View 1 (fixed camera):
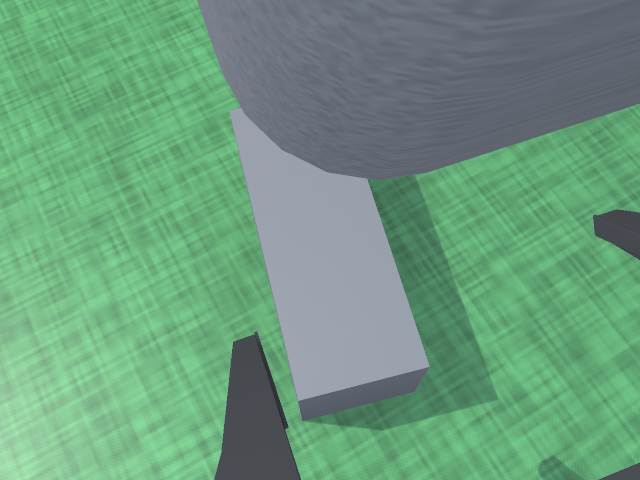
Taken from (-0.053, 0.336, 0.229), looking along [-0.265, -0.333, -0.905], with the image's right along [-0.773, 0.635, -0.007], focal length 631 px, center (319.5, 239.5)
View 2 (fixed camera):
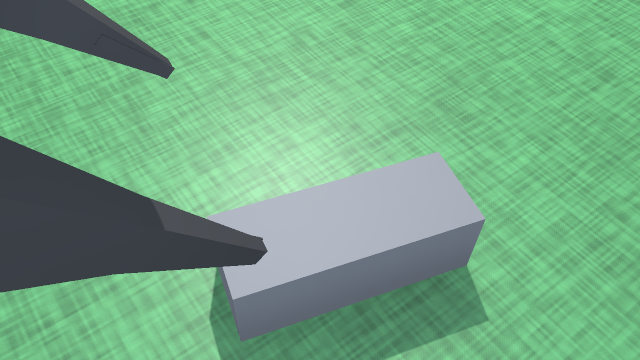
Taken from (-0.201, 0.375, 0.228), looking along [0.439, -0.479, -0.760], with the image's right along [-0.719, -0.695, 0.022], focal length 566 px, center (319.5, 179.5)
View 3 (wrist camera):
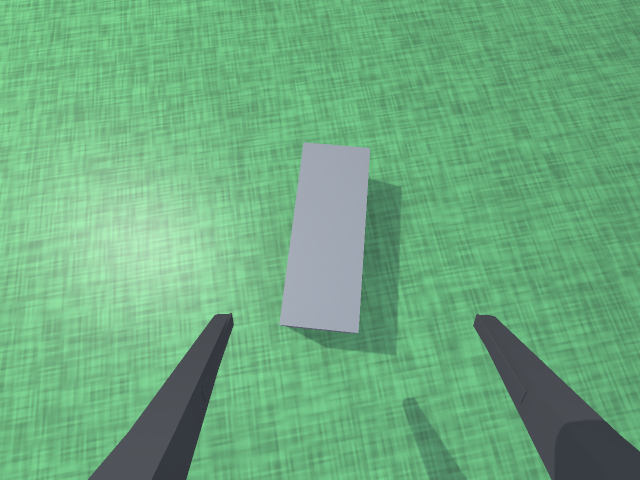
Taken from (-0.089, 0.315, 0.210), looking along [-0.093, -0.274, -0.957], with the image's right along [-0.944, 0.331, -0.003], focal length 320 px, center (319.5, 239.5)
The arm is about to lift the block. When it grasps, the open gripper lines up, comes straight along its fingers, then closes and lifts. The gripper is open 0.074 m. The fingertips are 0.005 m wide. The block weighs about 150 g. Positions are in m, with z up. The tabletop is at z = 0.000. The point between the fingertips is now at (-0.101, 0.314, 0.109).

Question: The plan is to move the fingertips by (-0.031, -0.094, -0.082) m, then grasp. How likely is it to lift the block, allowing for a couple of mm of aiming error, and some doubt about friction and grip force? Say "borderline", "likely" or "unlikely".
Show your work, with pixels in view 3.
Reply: Open fingertips: (275, 166) and (390, 166)
Their height above the table: 0.027 m
Way in: clear.
The fingers overlap it by 0.017 m from their tips.
Width at the pads: 0.042 m
Once gripped, the pads press on it about 5° from head-on.
Weight: about 150 g
Center of mass: (327, 238)
The pads can hold that.
Answer: likely

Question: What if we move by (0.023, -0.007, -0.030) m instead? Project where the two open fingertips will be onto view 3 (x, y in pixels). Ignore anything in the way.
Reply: (192, 324) and (378, 325)

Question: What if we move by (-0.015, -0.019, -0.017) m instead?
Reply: (270, 258) and (467, 259)

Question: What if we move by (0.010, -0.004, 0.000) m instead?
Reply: (197, 317) and (438, 318)

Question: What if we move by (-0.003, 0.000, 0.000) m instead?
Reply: (243, 314) and (484, 315)
